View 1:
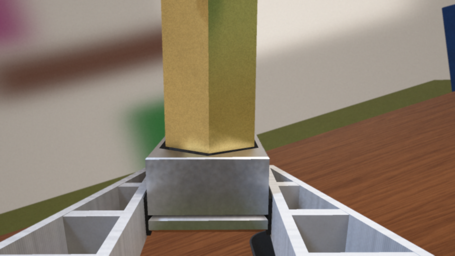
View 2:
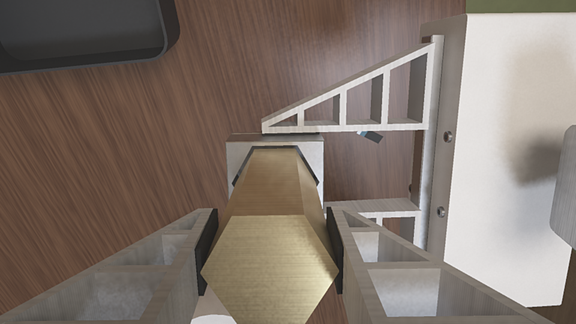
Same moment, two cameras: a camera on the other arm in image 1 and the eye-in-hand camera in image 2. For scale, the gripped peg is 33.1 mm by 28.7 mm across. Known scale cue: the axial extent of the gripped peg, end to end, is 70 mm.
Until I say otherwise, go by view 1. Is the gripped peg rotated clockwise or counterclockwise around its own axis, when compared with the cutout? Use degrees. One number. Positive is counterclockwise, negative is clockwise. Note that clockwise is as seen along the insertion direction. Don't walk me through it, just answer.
0
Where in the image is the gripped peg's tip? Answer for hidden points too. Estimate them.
(210, 140)
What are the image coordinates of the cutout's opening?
(209, 141)
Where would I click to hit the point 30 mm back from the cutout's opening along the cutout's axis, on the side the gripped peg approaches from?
(208, 53)
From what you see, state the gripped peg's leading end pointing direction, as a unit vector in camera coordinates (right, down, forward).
[0.00, 0.98, 0.18]
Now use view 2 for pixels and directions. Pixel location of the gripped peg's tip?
(275, 182)
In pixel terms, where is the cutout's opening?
(275, 182)
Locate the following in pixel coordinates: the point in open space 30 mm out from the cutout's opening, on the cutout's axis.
(273, 210)
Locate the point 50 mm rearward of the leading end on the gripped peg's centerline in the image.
(272, 234)
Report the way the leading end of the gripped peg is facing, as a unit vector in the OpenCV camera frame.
[0.01, -0.24, 0.97]
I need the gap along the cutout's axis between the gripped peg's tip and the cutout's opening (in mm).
0.3 mm
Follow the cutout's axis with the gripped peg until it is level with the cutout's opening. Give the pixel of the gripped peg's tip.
(275, 182)
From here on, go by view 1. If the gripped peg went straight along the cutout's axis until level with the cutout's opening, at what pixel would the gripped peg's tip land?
(210, 141)
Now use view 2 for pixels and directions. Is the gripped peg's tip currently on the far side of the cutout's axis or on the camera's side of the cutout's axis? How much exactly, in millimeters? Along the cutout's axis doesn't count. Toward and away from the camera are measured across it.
camera's side, 0.3 mm
